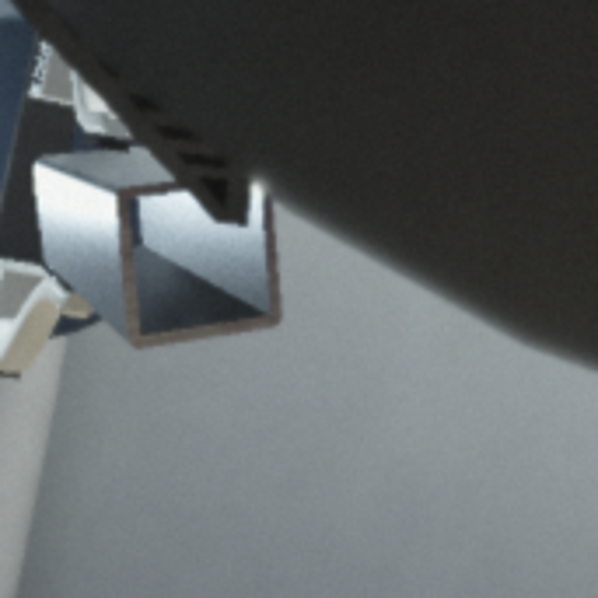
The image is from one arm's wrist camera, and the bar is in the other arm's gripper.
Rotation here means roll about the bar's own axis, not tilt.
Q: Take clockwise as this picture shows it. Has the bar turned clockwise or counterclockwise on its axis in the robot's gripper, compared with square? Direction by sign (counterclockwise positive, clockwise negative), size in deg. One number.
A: 18

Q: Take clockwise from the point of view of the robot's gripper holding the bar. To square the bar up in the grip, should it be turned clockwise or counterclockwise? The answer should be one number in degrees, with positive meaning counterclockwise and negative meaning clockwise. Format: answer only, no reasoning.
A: 18

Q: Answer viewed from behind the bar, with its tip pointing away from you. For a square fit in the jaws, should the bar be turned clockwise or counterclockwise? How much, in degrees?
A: 18 degrees counterclockwise

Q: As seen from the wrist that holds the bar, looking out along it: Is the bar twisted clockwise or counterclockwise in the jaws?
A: Clockwise
